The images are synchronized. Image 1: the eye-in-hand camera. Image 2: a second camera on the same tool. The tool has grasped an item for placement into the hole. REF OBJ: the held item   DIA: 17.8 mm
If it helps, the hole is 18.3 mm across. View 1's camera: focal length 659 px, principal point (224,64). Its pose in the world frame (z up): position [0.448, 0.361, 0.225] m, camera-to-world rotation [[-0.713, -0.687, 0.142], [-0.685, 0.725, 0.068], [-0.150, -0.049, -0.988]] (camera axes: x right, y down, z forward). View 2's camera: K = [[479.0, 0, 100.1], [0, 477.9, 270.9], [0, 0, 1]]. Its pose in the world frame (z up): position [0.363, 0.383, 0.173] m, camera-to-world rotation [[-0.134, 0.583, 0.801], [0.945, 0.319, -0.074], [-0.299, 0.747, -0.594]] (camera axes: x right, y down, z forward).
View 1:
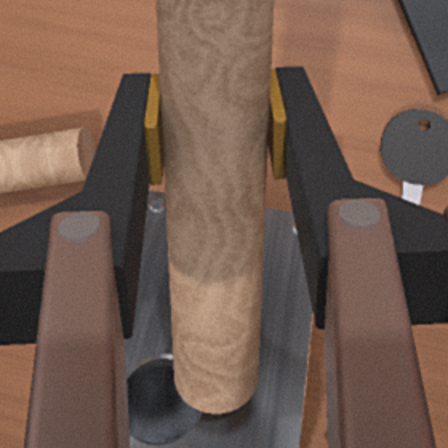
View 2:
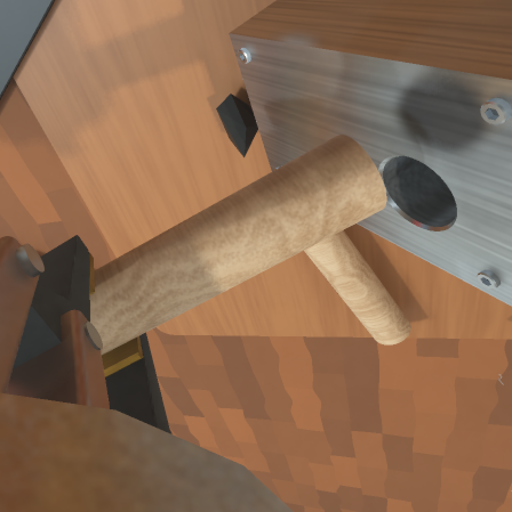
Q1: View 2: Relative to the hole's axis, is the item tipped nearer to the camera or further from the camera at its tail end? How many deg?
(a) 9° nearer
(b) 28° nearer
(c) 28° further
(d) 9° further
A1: d
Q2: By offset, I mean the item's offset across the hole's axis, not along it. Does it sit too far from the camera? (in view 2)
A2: No.
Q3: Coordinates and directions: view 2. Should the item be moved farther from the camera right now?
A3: Yes
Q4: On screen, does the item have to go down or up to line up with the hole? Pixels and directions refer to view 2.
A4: Down
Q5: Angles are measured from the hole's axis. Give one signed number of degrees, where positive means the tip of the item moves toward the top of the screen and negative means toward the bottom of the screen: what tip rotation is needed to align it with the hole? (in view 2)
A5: 7
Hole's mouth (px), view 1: (160,397)
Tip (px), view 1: (216,374)
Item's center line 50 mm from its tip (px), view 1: (215,187)
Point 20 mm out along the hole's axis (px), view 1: (153,353)
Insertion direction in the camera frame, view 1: [0.01, 0.77, 0.64]
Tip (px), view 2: (358,172)
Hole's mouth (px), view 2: (414,194)
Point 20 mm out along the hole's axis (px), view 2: (339,246)
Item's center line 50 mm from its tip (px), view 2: (145,287)
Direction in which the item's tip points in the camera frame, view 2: [0.86, -0.48, -0.18]
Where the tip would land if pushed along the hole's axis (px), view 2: (399,144)
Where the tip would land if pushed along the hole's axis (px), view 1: (217,395)
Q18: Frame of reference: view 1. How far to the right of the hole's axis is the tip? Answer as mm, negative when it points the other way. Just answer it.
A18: 12.4
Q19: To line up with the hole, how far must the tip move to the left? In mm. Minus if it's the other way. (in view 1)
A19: 12.4
